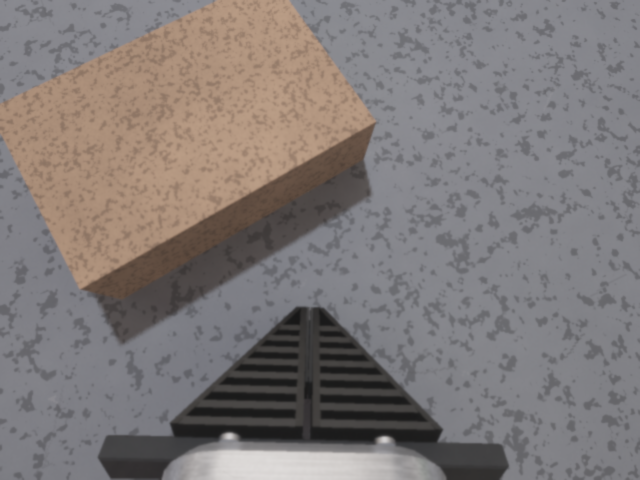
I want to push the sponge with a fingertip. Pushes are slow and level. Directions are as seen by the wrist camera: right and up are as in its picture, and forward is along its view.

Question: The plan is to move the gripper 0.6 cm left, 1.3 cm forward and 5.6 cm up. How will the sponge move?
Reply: It slides, and turns counterclockwise by about 15° (seen from above).

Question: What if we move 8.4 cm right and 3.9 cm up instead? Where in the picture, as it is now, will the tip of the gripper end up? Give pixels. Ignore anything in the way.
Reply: (560, 197)
